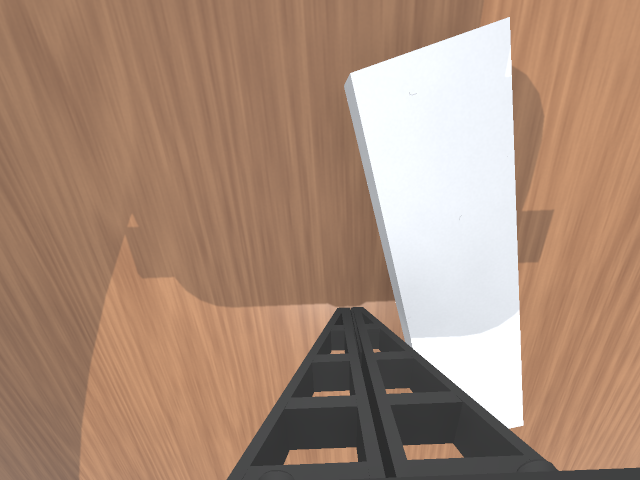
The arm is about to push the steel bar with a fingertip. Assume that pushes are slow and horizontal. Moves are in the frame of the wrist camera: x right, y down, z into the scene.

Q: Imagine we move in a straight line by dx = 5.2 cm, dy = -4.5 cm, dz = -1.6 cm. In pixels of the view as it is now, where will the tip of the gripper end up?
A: [523, 182]

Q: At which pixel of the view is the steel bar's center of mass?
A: [449, 285]

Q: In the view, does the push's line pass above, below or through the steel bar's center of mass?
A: Above it

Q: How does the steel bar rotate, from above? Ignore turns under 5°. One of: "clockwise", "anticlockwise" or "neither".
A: clockwise
